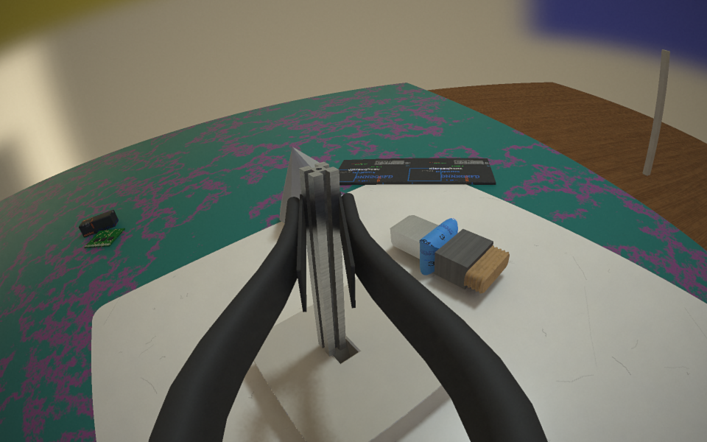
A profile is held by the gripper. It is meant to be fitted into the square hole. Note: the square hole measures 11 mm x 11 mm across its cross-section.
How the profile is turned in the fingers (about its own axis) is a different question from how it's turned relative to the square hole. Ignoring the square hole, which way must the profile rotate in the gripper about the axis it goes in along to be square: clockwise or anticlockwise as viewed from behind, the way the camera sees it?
clockwise
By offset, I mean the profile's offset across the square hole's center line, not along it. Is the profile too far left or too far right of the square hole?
left
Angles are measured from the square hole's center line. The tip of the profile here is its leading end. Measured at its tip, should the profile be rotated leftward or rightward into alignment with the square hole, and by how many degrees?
Rightward, 7°
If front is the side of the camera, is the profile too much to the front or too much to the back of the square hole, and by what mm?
Too much to the back, 3.8 mm.
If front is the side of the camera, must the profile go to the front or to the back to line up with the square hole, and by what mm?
To the front, 3.8 mm.
